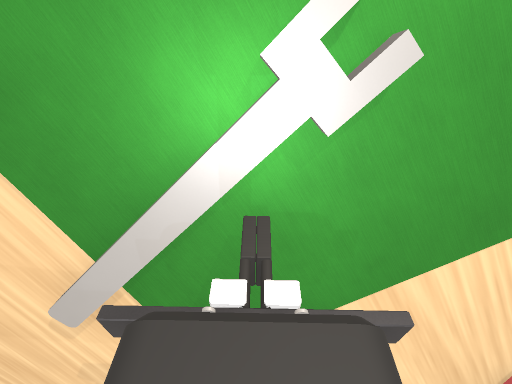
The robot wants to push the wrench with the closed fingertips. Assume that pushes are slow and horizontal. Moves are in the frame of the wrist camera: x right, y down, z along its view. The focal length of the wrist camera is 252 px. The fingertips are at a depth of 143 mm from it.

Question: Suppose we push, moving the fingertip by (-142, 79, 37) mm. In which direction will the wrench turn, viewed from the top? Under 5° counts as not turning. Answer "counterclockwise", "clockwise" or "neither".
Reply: neither

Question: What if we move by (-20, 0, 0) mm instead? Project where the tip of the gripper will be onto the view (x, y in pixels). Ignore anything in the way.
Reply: (221, 231)
